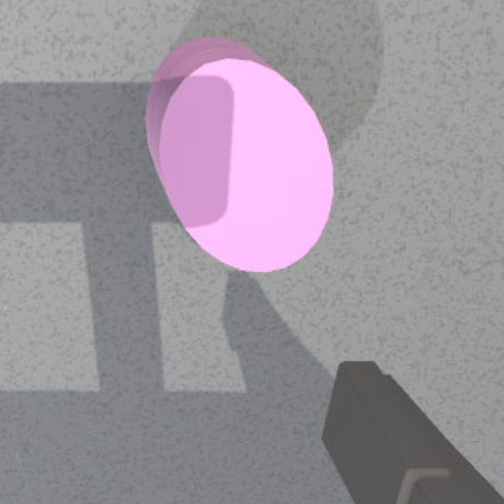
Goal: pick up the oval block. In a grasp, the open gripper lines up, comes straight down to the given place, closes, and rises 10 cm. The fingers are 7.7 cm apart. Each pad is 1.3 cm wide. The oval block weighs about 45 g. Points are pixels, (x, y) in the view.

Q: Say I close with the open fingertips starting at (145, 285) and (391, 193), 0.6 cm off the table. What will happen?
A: It slips out as the fingers close.
